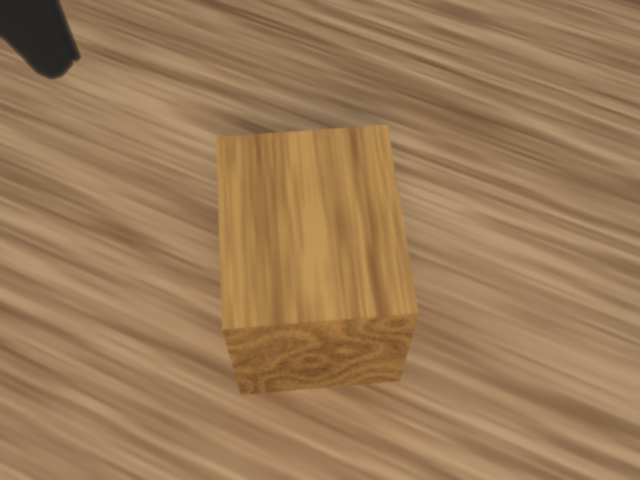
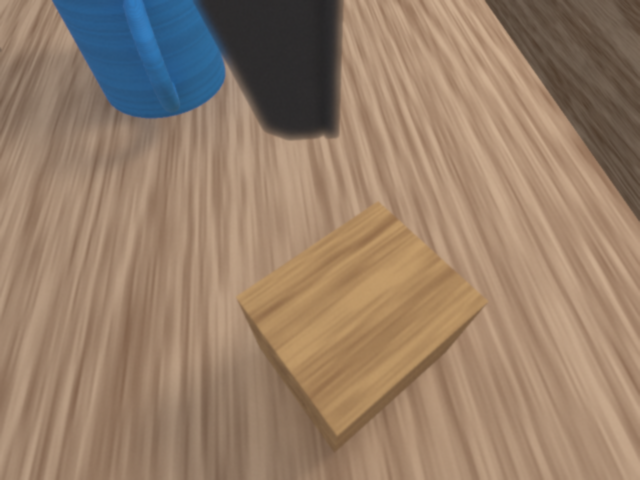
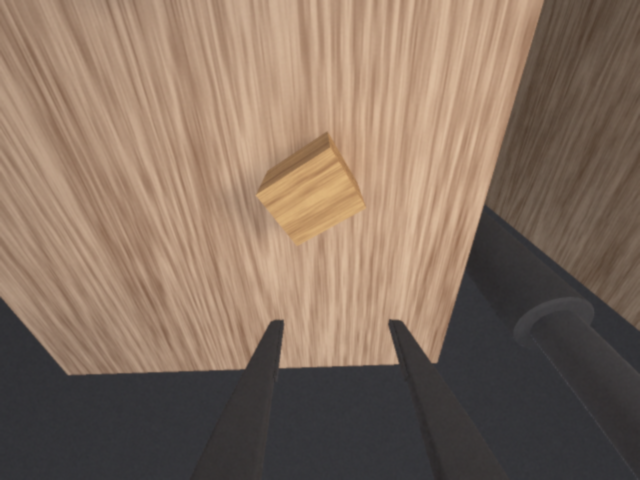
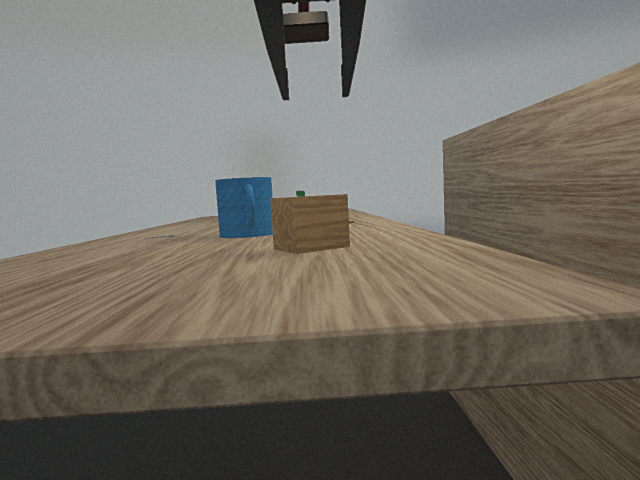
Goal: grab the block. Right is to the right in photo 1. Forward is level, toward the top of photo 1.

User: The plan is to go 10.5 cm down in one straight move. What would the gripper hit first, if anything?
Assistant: The block
